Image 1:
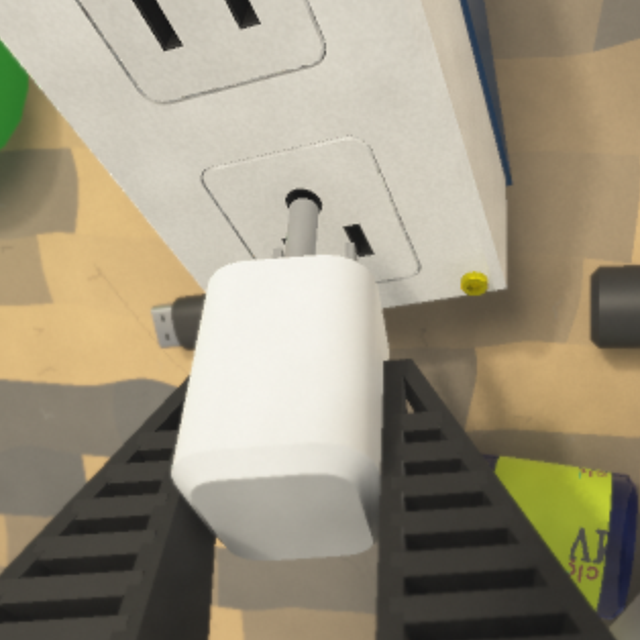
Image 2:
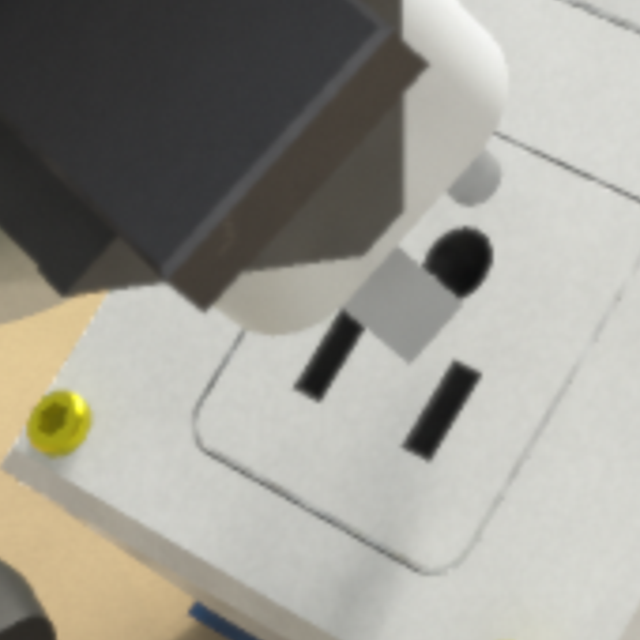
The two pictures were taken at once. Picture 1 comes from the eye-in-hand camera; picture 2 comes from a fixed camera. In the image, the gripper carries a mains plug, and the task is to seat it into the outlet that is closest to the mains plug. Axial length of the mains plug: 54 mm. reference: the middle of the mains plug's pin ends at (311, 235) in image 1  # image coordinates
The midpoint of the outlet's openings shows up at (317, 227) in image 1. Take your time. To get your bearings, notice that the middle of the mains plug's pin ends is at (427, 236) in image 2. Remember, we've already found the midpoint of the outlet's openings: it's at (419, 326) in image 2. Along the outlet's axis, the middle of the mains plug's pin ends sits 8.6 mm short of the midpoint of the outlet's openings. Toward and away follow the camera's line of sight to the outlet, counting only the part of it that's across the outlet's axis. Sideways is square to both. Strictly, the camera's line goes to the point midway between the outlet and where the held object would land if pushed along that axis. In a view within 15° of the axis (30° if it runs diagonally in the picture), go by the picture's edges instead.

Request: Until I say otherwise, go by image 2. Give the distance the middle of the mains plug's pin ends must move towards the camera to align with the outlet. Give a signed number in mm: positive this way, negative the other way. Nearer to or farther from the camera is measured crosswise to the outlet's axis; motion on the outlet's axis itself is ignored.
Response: -2
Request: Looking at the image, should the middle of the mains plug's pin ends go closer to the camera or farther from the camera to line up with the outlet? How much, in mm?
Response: Farther, 2 mm
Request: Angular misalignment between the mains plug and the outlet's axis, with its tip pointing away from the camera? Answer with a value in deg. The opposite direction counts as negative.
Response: +6
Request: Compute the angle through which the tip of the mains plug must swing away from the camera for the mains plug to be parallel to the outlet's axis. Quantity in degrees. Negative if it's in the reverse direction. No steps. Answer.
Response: -6
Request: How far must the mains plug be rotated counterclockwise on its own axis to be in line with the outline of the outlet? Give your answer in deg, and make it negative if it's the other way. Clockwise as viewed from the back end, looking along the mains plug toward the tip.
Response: +13
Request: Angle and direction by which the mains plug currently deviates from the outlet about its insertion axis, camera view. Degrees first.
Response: 13° clockwise
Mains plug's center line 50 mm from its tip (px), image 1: (290, 493)
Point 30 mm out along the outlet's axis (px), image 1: (290, 354)
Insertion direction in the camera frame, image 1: [0.05, -0.82, 0.56]
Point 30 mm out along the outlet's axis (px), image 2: (227, 170)
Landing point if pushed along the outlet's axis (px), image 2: (478, 279)
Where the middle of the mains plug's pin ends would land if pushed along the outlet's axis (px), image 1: (318, 201)
